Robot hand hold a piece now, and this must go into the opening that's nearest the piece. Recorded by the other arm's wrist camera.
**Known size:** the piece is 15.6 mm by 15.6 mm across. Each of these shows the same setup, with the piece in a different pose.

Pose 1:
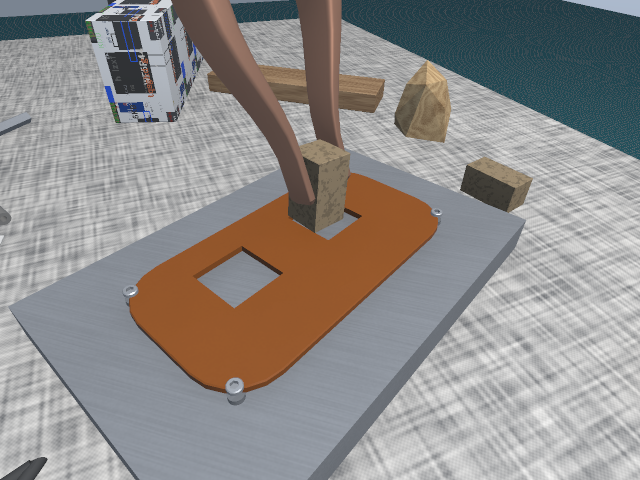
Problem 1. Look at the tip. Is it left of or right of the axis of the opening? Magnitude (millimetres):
3.9 mm left

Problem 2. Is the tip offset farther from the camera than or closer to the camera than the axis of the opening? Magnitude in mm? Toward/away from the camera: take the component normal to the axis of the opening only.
5.0 mm closer

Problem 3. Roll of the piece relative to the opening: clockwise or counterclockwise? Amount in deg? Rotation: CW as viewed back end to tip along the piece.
5° clockwise

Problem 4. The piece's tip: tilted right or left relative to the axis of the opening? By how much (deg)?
2° left

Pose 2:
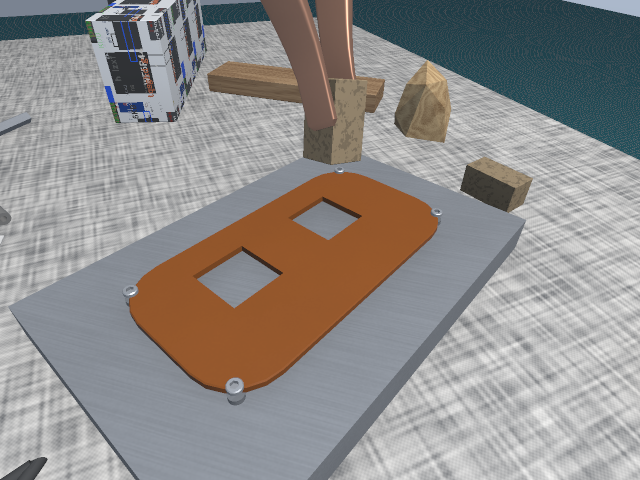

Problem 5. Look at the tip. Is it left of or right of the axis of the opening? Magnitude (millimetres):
1.8 mm right

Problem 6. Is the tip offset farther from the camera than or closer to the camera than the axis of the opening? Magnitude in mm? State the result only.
2.4 mm farther

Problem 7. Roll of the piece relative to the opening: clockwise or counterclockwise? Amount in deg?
8° clockwise

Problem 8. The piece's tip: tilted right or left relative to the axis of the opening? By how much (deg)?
1° left

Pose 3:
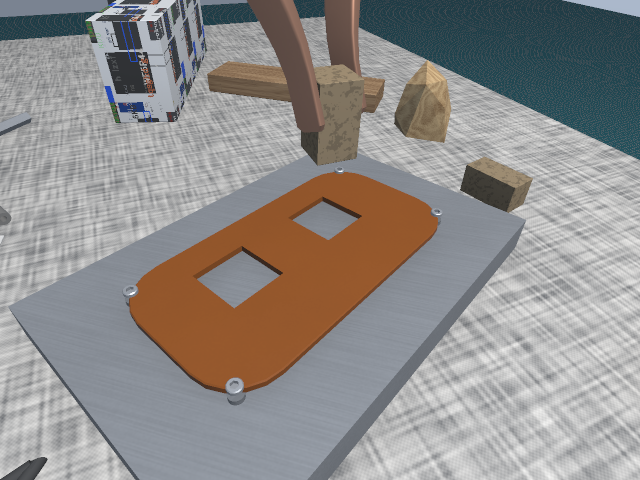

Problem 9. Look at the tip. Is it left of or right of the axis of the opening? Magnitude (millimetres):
0.3 mm right

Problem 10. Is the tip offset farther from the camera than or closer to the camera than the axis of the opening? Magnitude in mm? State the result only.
0.3 mm farther

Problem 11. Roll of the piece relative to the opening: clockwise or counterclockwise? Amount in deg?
25° clockwise

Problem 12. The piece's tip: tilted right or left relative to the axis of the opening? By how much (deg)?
1° left

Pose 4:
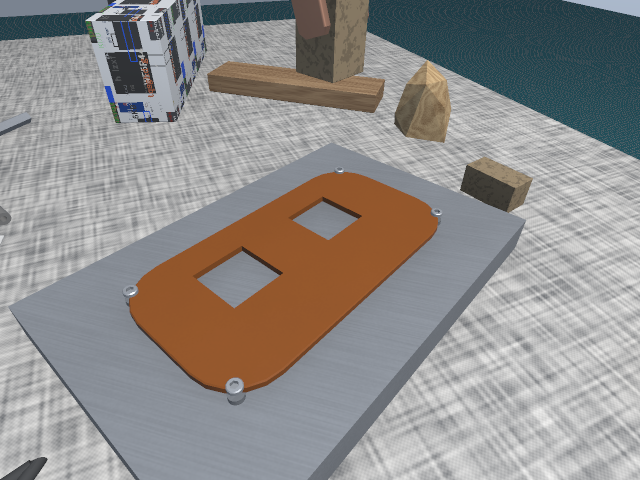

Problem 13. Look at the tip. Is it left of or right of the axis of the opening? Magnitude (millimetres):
0.0 mm

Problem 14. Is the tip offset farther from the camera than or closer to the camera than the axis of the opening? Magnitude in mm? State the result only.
0.0 mm

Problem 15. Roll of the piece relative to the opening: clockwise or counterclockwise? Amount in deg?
0°

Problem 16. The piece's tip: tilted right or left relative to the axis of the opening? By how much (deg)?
0°

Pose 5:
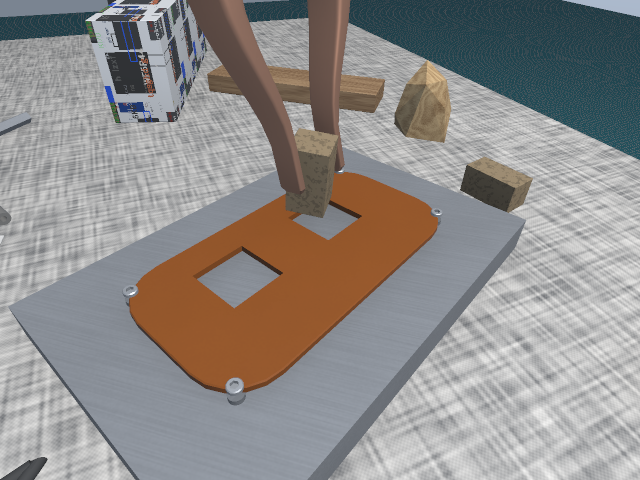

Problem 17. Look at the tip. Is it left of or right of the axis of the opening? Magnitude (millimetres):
6.8 mm left

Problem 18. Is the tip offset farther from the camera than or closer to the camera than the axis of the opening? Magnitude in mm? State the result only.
3.3 mm farther

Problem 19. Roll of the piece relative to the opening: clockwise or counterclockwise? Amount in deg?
27° counterclockwise

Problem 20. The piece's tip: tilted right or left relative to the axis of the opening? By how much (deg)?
3° left

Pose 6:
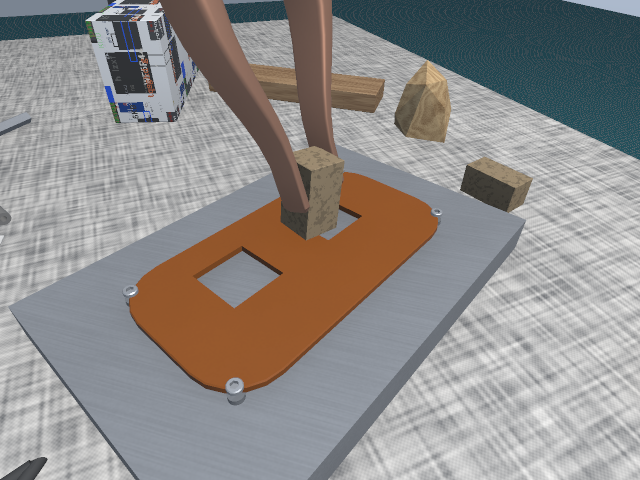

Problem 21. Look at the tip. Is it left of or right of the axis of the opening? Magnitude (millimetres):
6.8 mm left

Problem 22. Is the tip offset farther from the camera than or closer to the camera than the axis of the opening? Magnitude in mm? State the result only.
9.2 mm closer

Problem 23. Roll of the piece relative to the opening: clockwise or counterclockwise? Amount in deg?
7° clockwise

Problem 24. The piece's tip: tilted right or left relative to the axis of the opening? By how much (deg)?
4° left

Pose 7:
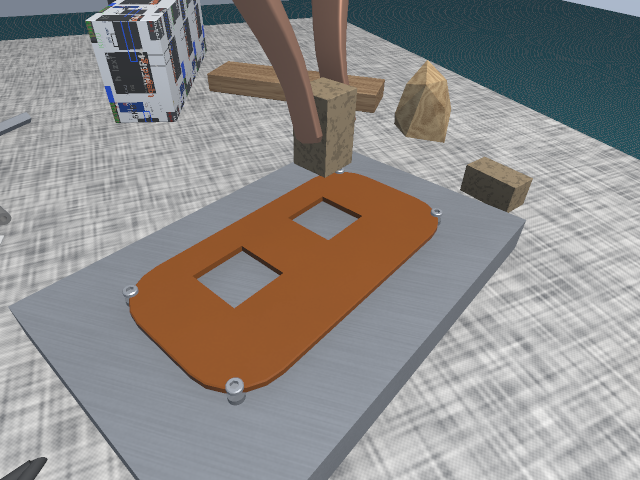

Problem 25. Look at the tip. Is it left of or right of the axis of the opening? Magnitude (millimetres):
1.6 mm left

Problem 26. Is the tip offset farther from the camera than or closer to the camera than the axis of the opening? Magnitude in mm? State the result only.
1.3 mm farther

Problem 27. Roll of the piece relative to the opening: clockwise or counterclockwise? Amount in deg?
0°

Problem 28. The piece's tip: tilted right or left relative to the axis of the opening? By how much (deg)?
0°

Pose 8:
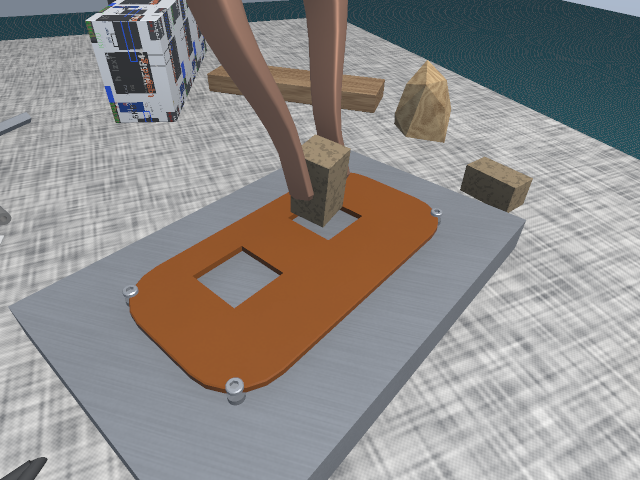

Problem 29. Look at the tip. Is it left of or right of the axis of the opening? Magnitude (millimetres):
3.6 mm left

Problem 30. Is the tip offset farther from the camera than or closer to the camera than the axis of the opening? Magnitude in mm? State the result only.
0.9 mm farther

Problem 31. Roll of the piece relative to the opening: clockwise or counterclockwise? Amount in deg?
10° counterclockwise

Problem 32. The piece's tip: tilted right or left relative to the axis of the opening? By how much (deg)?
3° left
